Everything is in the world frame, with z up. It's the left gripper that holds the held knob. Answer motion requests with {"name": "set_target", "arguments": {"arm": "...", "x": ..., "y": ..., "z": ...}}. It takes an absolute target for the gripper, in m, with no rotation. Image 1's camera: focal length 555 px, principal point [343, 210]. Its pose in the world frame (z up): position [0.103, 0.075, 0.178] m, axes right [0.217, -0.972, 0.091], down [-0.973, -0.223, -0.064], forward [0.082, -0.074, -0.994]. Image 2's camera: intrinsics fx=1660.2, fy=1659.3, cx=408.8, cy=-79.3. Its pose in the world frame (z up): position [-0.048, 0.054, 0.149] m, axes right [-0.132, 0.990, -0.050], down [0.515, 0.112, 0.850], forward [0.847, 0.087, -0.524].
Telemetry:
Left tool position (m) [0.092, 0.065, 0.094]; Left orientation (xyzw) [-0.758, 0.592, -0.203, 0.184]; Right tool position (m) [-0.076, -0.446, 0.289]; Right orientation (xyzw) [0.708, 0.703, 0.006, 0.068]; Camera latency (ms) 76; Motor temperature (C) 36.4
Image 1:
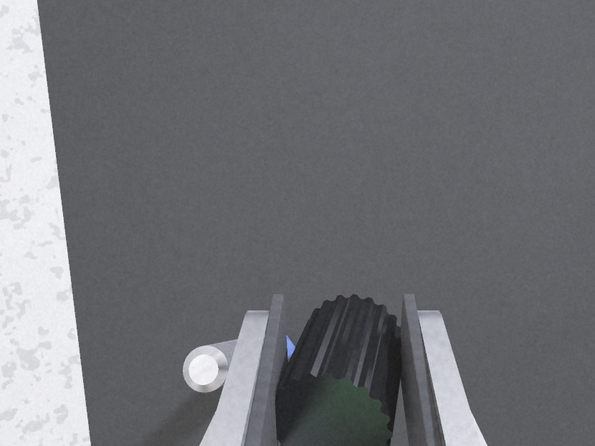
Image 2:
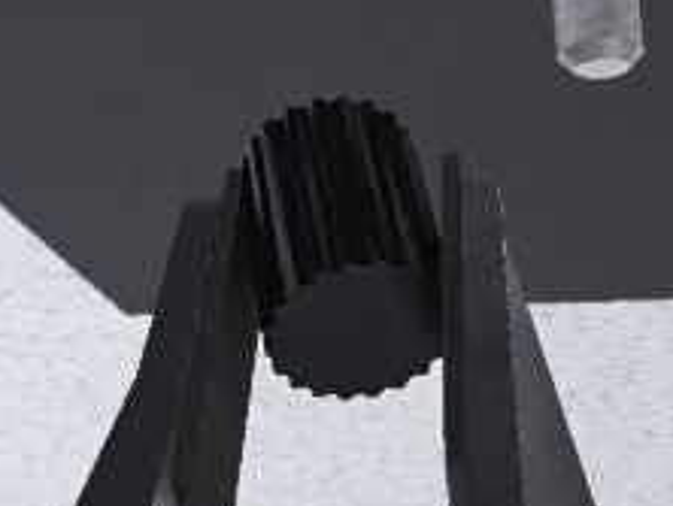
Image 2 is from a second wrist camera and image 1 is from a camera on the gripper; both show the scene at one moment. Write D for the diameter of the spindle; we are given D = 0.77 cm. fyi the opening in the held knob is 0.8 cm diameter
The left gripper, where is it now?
[0.092, 0.065, 0.094]
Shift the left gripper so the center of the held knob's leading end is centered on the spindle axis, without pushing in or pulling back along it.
{"name": "set_target", "arguments": {"arm": "left", "x": 0.082, "y": 0.088, "z": 0.092}}
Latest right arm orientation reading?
[0.708, 0.703, 0.006, 0.068]
